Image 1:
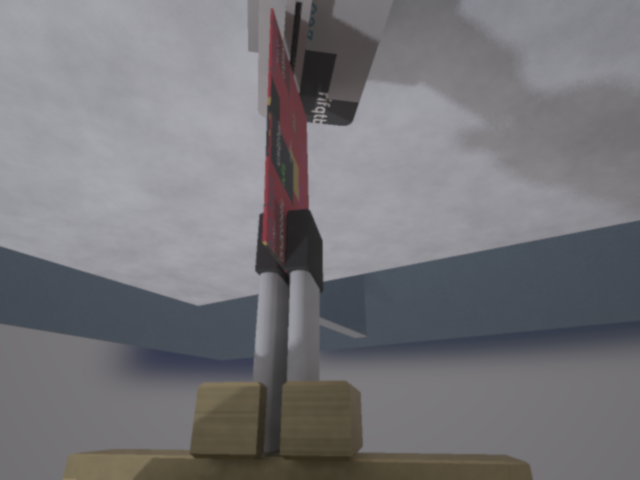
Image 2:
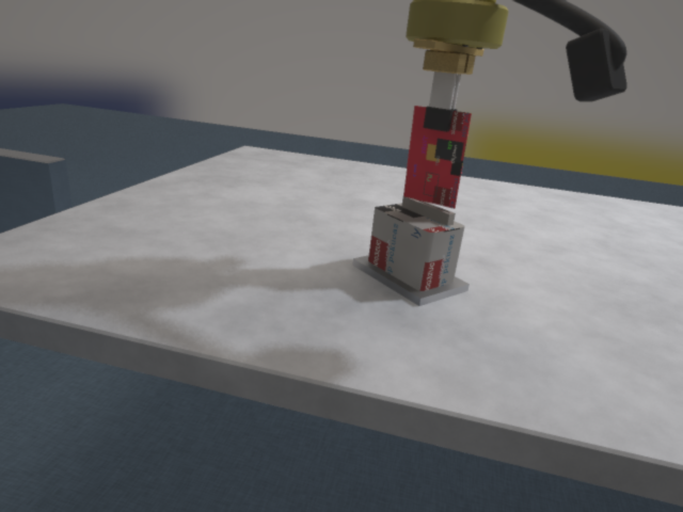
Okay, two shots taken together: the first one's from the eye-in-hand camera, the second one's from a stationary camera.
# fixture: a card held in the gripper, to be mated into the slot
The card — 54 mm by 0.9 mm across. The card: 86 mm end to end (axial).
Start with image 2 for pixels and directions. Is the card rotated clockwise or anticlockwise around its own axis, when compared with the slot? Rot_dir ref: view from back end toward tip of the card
anticlockwise

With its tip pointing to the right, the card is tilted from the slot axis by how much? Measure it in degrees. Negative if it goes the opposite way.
1

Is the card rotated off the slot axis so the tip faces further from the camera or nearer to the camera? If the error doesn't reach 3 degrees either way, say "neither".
neither

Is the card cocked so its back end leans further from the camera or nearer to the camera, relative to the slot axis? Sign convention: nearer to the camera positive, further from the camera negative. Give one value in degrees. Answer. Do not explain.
1

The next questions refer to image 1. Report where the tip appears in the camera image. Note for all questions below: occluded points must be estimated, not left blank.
(291, 73)

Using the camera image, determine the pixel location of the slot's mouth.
(291, 70)

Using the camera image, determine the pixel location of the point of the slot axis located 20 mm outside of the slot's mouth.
(290, 108)

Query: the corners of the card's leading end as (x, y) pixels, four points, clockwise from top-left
(271, 11), (274, 11), (306, 117), (304, 118)

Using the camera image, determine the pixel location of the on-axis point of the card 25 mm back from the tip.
(291, 121)

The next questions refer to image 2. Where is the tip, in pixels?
(428, 202)

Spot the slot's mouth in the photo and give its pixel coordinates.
(428, 204)

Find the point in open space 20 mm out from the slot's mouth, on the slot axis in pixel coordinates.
(431, 183)

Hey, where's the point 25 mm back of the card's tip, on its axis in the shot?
(432, 177)

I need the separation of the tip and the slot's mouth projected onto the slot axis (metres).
0.0016 m

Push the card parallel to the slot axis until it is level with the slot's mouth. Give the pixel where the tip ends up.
(428, 204)

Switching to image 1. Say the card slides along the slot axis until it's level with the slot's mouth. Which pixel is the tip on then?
(291, 70)
